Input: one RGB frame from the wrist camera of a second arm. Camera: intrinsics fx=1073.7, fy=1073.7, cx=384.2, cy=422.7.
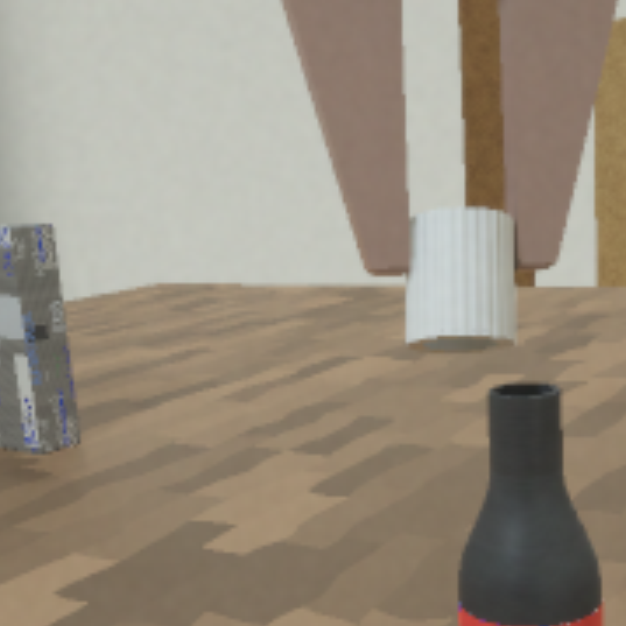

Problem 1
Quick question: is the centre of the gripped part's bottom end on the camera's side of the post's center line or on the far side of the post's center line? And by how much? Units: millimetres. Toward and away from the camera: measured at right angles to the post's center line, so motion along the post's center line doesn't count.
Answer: Hard to tell from this view: probably between 2.0 mm to the camera's side and 10.0 mm to the far side. I'd look again from closer, or from another side.

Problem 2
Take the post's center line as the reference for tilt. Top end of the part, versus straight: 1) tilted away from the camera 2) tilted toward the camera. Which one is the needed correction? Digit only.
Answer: 2
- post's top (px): [524, 389]
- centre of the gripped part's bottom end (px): [461, 344]
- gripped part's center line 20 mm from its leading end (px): [459, 235]
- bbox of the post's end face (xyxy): [487, 381, 561, 397]
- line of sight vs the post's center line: 78 degrees
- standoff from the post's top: 8.2 mm
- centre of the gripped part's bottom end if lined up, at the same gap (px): [522, 344]
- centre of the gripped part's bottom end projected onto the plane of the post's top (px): [462, 389]
